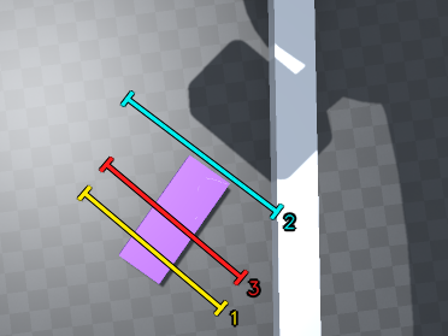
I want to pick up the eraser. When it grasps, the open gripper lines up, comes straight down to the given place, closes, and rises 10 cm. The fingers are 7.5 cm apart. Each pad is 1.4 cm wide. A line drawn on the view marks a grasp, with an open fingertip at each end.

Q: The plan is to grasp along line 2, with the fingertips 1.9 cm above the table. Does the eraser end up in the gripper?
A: No
